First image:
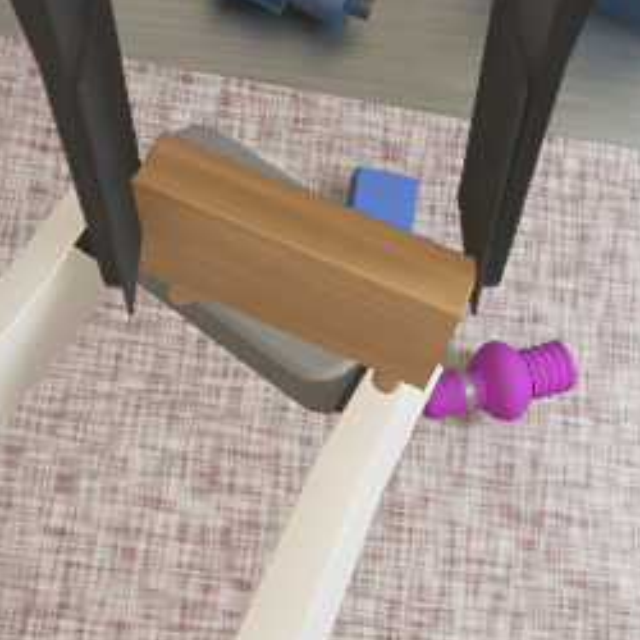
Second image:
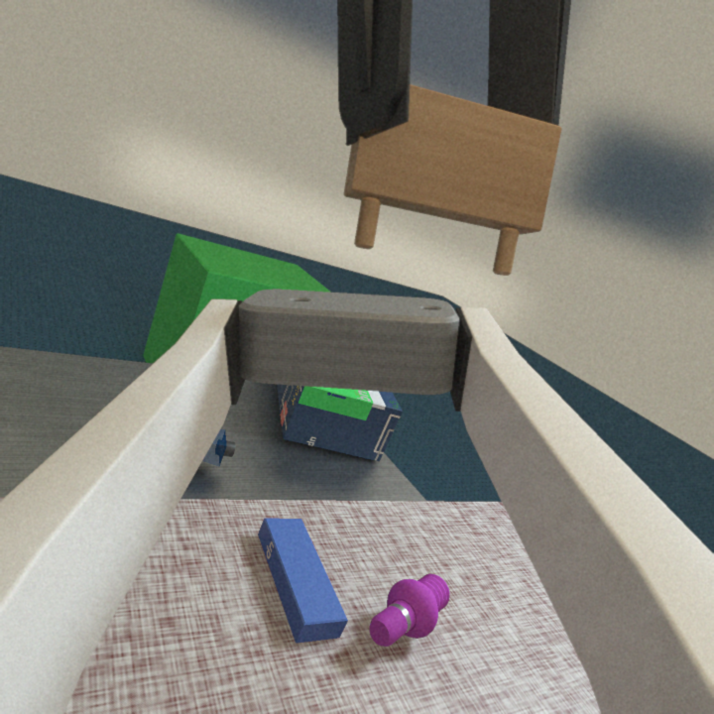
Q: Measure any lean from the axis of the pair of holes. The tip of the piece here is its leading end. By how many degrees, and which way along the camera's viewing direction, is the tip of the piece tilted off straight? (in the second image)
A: 11° toward the camera
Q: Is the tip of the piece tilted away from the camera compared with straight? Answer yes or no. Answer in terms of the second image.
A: no
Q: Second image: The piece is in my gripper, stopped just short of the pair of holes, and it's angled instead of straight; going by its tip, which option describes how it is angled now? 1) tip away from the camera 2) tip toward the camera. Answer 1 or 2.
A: 2
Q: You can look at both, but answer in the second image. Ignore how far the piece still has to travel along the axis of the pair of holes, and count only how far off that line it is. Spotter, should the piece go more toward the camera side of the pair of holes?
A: No
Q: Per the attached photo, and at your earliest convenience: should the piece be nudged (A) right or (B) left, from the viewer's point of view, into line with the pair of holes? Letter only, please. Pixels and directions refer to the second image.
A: B
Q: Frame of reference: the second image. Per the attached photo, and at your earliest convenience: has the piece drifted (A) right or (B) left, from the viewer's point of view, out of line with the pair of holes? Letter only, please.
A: A
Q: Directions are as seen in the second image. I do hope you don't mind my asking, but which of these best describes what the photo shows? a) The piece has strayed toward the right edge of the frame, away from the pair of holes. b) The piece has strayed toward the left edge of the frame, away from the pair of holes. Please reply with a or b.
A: a
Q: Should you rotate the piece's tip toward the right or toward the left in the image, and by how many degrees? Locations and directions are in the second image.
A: Toward the right, 6°
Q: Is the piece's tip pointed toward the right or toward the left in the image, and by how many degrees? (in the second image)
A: Toward the left, 6°
